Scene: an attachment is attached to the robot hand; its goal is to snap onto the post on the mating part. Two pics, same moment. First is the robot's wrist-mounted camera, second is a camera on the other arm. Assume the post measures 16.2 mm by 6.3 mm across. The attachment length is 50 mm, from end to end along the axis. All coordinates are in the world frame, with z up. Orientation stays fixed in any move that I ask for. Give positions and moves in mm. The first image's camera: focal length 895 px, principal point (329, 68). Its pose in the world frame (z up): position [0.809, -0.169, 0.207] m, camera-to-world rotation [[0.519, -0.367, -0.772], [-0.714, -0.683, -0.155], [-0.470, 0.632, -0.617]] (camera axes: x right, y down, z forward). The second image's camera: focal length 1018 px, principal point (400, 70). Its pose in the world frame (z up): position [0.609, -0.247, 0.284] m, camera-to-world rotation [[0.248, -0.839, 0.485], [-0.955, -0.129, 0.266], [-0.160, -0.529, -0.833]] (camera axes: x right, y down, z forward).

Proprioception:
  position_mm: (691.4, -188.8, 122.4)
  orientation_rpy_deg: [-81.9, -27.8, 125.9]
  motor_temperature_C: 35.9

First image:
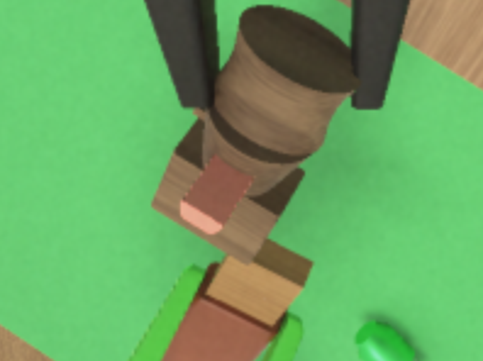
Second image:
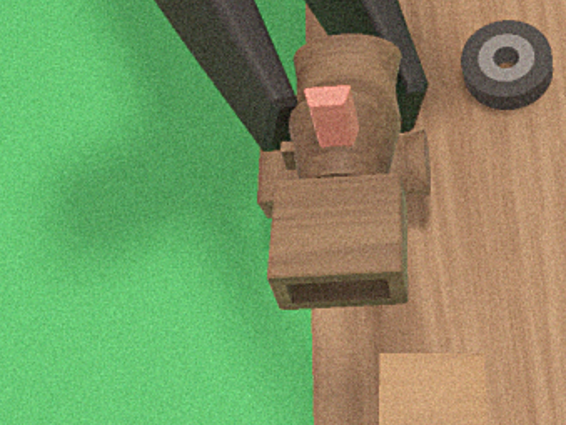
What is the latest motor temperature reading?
35.9 C

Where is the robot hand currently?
(691.4, -188.8, 122.4)

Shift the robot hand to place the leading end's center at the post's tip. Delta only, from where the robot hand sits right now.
(-6.4, -16.3, -5.3)
